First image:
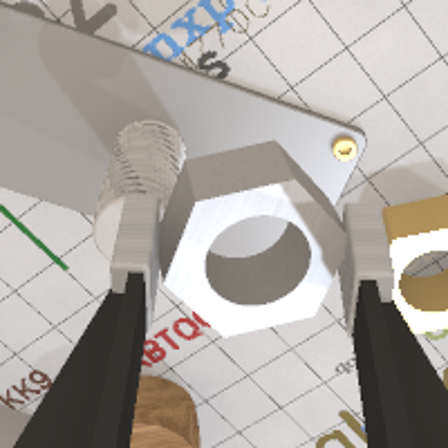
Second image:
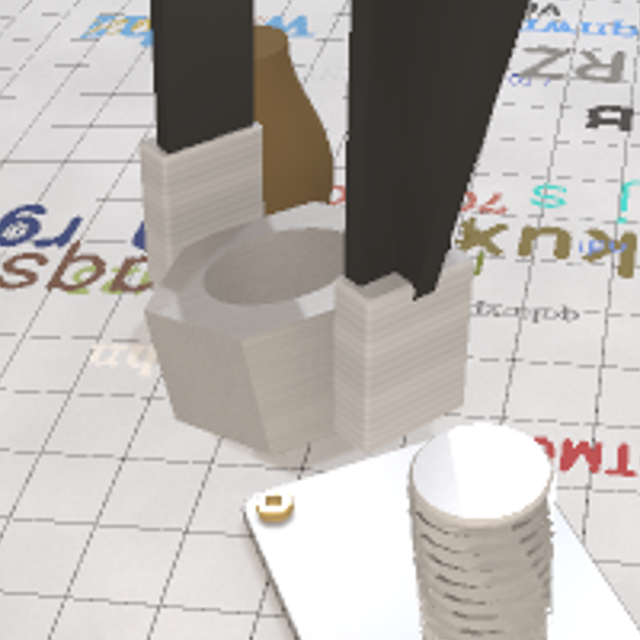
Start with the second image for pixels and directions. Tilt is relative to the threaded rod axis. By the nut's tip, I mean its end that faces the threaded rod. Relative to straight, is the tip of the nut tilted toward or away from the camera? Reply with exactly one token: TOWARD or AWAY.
TOWARD
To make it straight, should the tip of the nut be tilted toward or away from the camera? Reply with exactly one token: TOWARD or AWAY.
AWAY
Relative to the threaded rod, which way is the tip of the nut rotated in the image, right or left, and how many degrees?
Right, 6 degrees
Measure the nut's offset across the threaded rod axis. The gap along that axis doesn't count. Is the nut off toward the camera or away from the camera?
away from the camera
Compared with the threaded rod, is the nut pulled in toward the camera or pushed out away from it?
Pushed out
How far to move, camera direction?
13 mm toward the camera.
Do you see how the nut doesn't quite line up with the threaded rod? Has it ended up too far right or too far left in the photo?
It's ended up too far left.
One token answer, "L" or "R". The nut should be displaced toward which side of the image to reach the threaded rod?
R
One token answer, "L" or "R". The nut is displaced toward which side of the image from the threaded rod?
L
